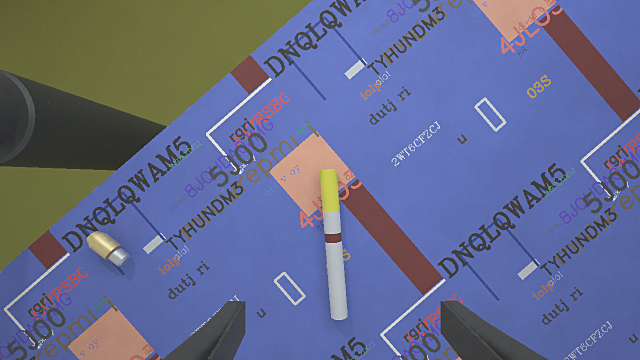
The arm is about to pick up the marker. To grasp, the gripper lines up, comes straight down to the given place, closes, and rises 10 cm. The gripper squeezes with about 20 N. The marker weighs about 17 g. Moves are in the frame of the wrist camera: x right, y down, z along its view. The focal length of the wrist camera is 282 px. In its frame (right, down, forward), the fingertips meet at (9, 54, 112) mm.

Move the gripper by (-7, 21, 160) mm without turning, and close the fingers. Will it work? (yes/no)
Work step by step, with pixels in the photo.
Open fingertips: (282, 258) and (362, 258)
Their height above the table: 6 mm
Way in: clear.
The fingers overlap it by 11 mm from their tips.
Width at the pads: 16 mm
Once gripped, the pads press on it head-on.
Weight: about 17 g
Center of mass: (333, 242), 16 mm horizontally from the middle of where it's gripped
The pads can hold that.
Answer: yes

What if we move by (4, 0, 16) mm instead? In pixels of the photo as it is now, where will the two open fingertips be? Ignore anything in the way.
(264, 298) and (434, 298)

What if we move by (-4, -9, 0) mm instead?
(235, 293) and (430, 293)

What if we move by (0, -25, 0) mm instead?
(245, 253) and (440, 253)

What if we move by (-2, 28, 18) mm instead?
(250, 358) and (418, 358)

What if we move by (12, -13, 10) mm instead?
(280, 275) and (459, 275)
